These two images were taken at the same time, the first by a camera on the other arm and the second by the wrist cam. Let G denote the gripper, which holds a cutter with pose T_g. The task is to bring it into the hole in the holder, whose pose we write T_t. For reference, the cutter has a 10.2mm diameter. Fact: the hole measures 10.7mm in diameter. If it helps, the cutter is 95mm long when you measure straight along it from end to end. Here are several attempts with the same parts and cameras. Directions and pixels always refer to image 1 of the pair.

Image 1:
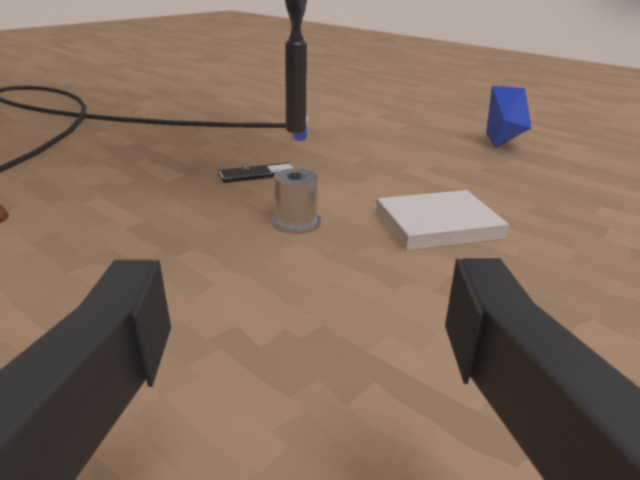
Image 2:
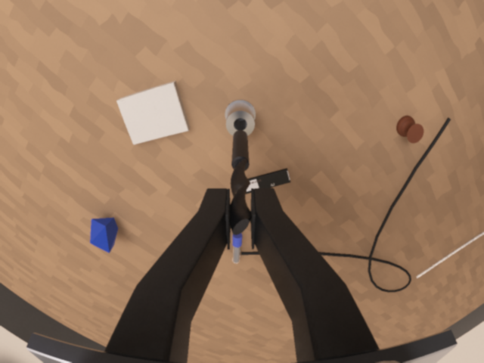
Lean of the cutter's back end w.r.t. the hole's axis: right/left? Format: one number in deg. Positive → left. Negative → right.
0

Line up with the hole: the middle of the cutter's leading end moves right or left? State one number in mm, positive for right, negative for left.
0.0

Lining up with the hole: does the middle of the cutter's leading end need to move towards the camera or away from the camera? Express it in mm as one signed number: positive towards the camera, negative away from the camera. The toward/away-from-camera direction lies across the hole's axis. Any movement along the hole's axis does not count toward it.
0.0

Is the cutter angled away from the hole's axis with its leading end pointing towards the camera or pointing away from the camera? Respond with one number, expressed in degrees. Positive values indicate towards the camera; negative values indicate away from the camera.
0

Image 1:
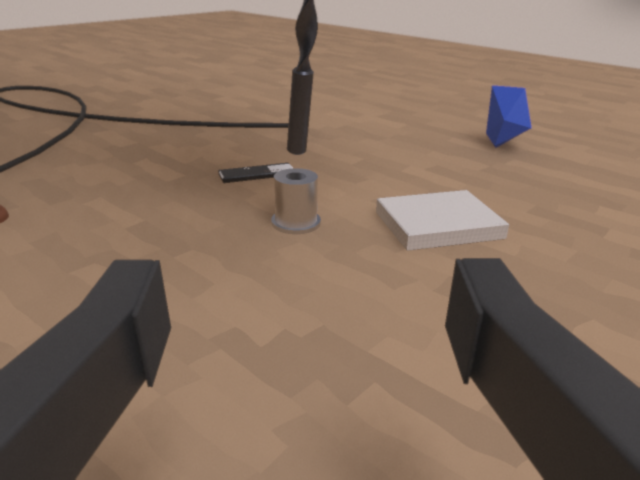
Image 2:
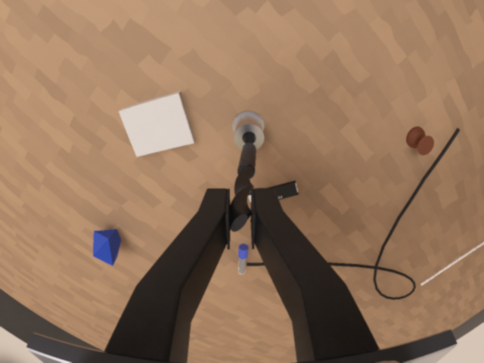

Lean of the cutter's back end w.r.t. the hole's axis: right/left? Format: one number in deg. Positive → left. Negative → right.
-4

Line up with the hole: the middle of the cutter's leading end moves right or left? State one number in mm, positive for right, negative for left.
-0.2

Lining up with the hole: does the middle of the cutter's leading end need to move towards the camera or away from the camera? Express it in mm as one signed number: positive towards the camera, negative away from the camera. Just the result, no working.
3.4

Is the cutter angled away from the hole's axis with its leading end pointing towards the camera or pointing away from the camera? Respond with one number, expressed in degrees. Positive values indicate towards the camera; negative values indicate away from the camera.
-7

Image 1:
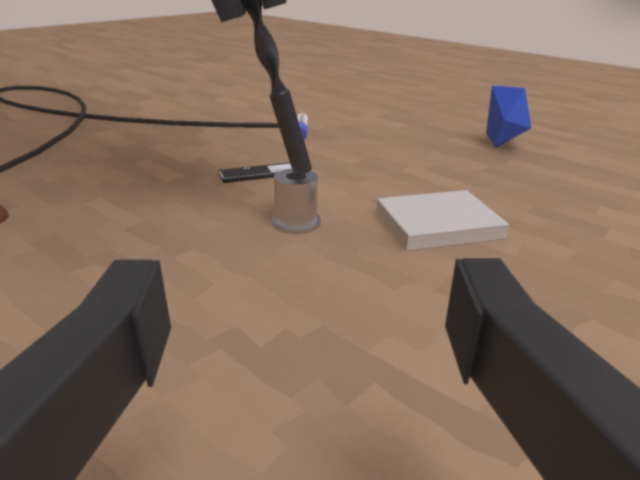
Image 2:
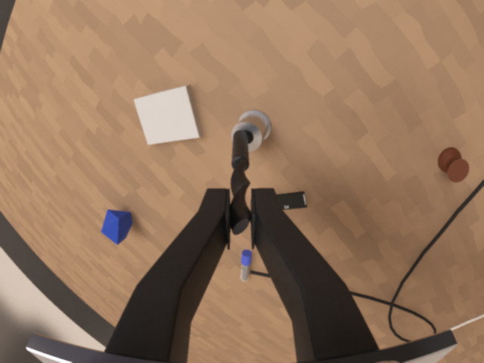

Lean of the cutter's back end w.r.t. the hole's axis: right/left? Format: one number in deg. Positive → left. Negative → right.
16

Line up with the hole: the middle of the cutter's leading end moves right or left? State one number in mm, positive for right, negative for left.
-3.6

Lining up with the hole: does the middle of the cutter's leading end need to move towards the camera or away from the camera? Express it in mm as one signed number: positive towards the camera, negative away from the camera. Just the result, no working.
-1.3

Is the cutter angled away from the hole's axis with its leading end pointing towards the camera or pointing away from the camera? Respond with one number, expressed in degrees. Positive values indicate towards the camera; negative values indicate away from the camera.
1

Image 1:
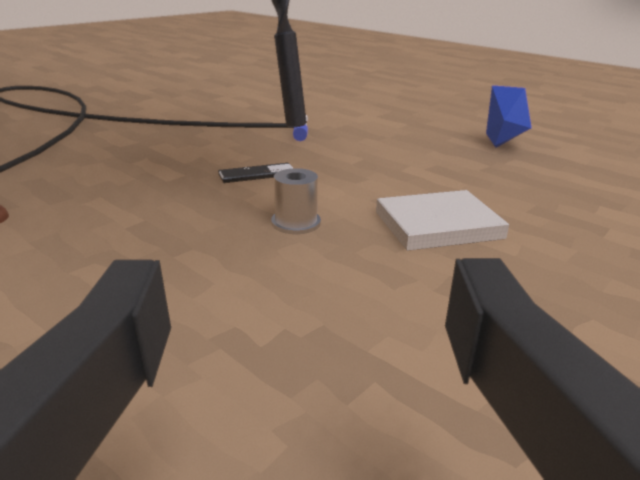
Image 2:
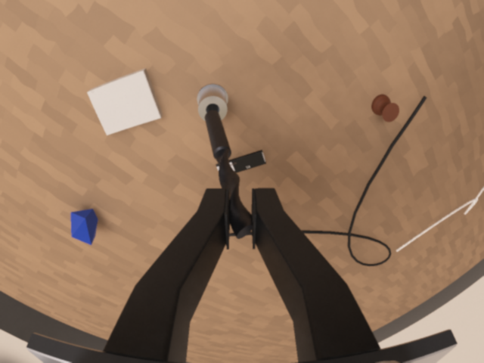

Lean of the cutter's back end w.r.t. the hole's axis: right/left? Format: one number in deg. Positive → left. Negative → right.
7

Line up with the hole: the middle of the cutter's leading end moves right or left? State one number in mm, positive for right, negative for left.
-0.3

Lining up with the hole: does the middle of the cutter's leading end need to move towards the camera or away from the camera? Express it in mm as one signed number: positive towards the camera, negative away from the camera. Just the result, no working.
-6.9

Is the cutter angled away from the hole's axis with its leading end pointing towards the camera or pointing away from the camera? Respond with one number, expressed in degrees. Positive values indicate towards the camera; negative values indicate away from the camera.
7

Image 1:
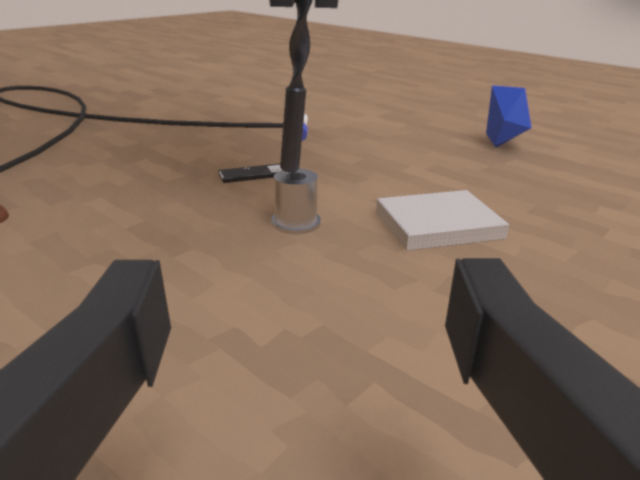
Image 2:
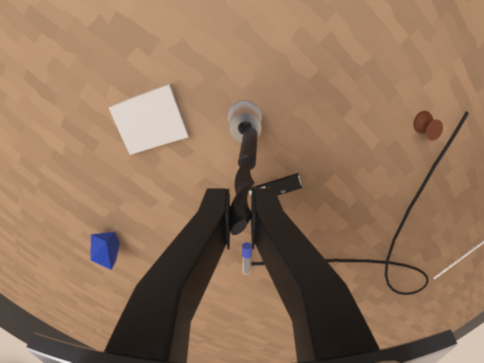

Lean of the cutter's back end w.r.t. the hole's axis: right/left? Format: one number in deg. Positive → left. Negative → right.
-5

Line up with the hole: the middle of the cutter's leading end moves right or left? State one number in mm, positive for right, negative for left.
3.4

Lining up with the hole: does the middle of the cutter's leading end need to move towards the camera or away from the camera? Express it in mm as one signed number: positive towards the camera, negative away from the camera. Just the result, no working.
3.2

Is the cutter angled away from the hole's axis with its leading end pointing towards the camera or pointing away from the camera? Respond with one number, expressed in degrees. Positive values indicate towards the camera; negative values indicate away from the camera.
1
